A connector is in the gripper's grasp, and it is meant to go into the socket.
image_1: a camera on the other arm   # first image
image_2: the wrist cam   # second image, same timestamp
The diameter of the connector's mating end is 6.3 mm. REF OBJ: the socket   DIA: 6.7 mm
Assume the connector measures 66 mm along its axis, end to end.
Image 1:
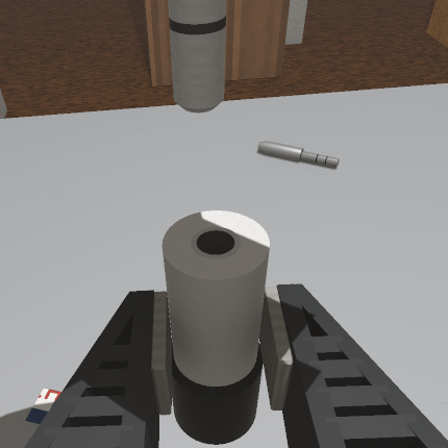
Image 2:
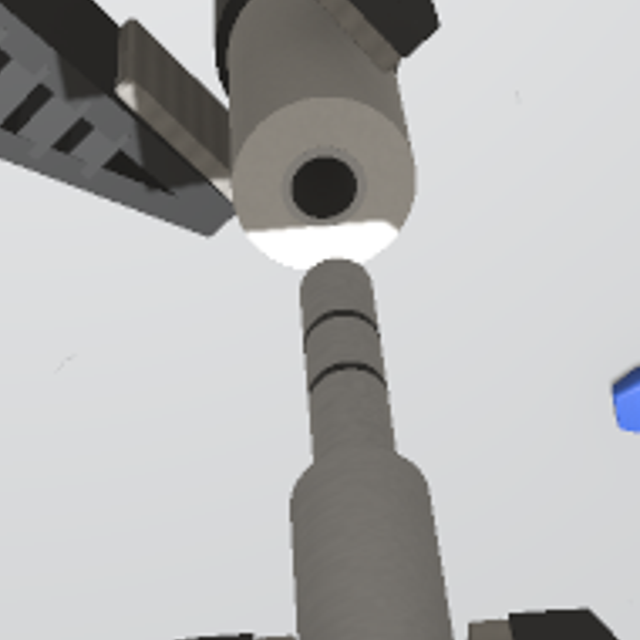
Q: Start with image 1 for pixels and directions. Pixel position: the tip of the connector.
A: [199, 105]

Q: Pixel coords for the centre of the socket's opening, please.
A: [215, 242]

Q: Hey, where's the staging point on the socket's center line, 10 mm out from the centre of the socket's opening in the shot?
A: [215, 192]

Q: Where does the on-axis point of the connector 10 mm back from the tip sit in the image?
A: [197, 15]

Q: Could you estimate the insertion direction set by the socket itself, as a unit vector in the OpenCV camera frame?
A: [0.04, 0.67, 0.74]

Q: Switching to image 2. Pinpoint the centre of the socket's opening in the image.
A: [324, 187]

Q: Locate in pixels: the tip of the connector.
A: [335, 285]

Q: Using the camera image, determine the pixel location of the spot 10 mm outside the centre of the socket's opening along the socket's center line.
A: [329, 238]

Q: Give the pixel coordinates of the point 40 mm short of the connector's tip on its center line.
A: [370, 596]

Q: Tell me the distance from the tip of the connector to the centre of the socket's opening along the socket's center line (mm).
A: 25.3 mm

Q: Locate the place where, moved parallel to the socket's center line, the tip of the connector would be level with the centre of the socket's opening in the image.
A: [319, 149]

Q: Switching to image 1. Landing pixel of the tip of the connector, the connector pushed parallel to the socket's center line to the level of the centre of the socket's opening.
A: [202, 255]

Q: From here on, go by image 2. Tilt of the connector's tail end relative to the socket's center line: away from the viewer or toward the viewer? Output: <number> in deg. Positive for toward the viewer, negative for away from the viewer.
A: 0

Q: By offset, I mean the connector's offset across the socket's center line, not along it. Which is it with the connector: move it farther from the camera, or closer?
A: Move it farther from the camera, 4.1 mm.

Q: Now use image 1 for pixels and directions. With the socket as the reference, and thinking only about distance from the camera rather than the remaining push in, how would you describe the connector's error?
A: Closer to the camera than the target
